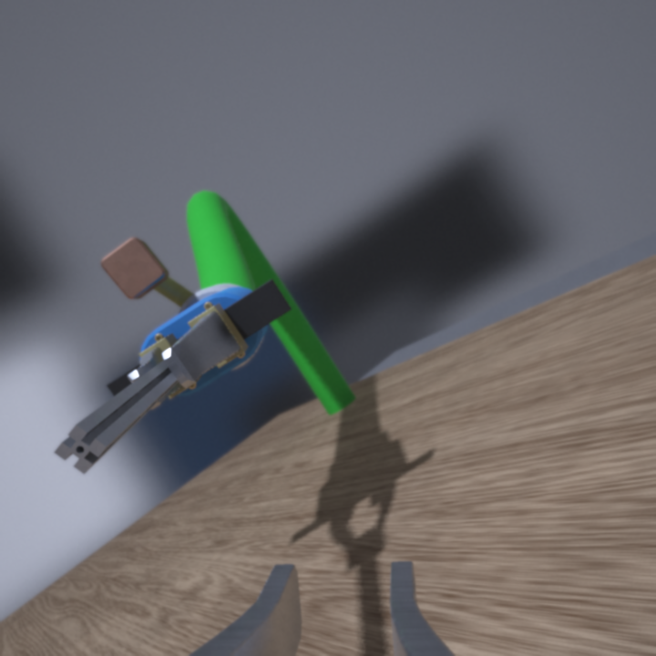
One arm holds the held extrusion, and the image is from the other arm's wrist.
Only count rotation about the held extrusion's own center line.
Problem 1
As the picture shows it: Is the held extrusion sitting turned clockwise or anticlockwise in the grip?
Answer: Anticlockwise
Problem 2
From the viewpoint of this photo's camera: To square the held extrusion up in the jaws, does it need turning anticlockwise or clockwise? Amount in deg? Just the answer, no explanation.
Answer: 18° clockwise
